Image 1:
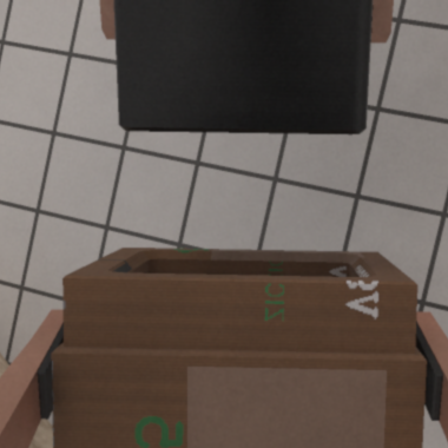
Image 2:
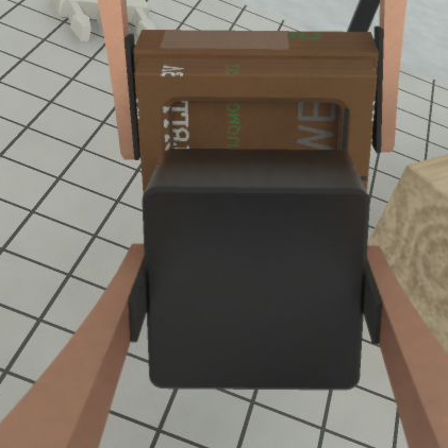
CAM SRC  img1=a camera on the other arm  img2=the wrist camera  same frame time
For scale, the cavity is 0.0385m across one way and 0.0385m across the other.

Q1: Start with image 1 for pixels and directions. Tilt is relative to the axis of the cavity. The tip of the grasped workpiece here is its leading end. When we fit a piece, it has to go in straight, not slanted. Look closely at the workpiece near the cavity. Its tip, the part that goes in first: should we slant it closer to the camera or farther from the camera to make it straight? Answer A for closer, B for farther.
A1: A
